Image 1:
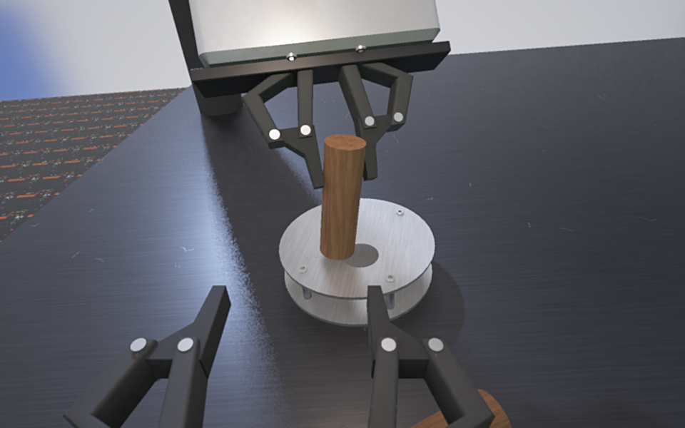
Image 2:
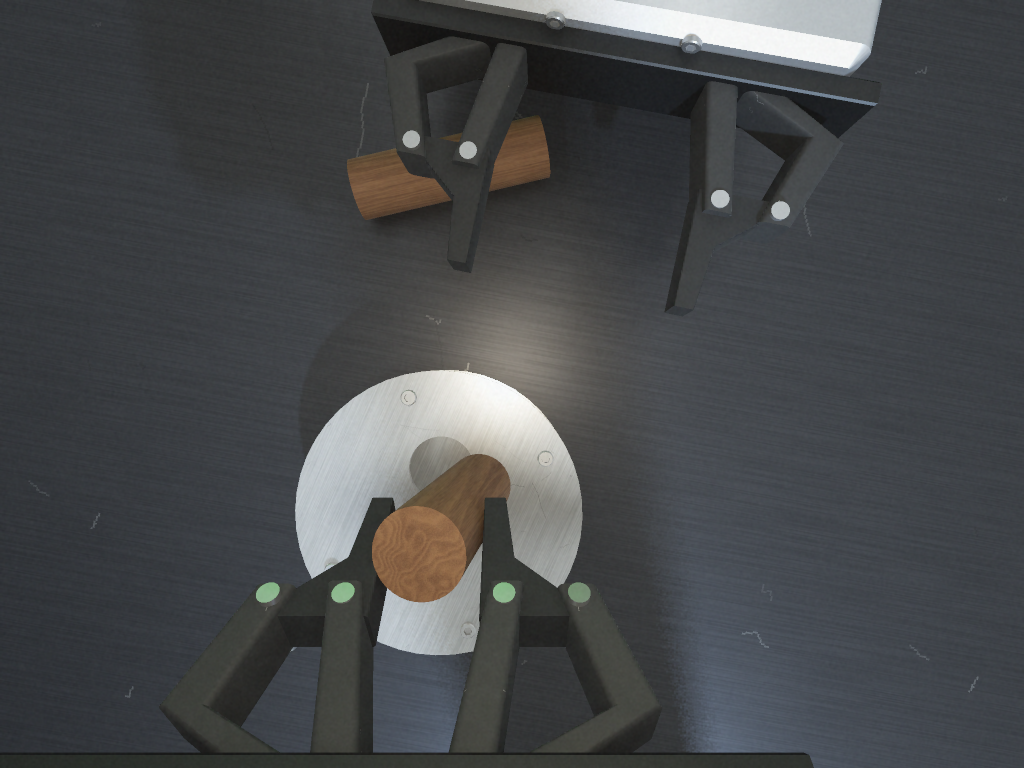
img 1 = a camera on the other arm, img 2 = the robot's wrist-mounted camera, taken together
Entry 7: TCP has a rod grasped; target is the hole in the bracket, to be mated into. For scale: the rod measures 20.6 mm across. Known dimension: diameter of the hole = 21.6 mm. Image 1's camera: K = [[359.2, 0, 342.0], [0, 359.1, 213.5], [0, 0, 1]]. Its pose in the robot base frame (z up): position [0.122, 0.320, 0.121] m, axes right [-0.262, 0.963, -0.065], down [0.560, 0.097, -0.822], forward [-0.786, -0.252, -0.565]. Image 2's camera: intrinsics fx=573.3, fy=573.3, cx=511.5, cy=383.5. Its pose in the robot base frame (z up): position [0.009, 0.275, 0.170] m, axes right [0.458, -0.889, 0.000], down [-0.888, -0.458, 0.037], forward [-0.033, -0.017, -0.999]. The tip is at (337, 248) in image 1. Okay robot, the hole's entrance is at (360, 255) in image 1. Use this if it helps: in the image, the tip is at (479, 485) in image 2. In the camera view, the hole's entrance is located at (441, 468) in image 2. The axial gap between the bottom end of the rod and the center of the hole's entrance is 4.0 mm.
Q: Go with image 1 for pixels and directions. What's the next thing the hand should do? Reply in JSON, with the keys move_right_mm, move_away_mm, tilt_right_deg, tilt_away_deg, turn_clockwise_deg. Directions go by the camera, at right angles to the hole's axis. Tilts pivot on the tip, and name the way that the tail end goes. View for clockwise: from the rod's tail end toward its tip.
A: {"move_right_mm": 13.4, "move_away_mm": -2.4, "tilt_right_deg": -8, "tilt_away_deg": -2, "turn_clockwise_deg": 0}
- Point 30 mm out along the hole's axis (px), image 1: (358, 213)
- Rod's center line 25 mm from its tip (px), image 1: (339, 213)
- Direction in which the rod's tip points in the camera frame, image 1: [-0.07, 0.84, 0.54]
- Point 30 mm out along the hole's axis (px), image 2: (428, 488)
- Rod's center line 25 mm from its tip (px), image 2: (462, 504)
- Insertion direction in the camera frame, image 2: [0.00, -0.04, 1.00]
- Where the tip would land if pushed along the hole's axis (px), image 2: (480, 482)
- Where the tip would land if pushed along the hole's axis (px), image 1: (337, 254)

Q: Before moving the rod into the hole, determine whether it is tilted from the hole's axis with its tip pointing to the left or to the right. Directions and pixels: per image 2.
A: Right

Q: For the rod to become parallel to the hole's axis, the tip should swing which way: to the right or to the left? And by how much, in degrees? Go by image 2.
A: 8° left
